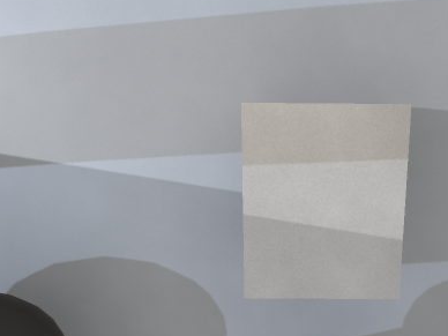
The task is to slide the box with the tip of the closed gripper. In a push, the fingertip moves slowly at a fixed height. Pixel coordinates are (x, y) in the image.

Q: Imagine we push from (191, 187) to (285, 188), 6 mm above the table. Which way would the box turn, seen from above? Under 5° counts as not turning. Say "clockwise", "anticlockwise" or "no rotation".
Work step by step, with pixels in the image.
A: In the image, it goes mostly right.
The center of mass is at (320, 195). Projected to the push's height, it's at (319, 191).
The push's line passes through the center of mass.
Pushing right, through the center of mass, slides it with almost no turn.
Answer: no rotation
